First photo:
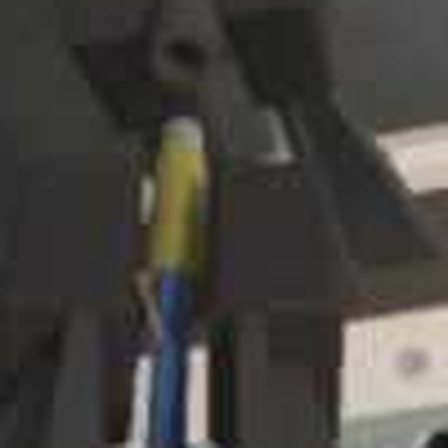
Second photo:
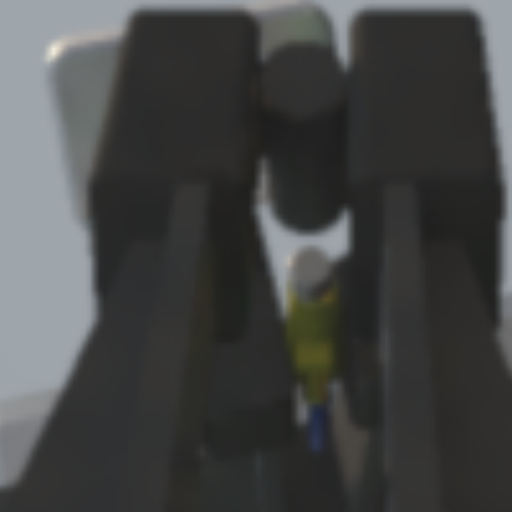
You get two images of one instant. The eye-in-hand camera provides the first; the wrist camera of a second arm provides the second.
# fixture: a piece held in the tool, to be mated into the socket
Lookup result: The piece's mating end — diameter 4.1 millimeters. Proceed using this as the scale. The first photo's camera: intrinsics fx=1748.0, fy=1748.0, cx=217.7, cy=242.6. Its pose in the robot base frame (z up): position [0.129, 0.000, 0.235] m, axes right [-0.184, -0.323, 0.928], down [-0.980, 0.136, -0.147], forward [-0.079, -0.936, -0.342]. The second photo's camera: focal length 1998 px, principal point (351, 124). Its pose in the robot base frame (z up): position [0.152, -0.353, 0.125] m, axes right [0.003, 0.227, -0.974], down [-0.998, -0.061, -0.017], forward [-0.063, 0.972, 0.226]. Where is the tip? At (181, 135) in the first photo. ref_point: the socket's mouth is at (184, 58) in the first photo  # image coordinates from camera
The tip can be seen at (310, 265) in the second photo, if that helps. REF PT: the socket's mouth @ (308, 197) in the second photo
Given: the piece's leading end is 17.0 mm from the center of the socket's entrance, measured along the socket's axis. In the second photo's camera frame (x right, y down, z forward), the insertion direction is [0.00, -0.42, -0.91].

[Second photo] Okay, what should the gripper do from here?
It's lined up and straight, so guide it straight in.
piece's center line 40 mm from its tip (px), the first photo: (170, 377)
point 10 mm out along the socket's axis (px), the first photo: (181, 102)
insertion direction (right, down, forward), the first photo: [0.01, -0.55, 0.83]
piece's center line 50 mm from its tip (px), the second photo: (318, 414)
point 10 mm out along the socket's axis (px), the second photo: (310, 239)
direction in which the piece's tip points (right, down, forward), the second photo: [0.00, -0.42, -0.91]
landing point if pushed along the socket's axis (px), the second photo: (307, 197)
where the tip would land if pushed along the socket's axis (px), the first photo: (184, 57)
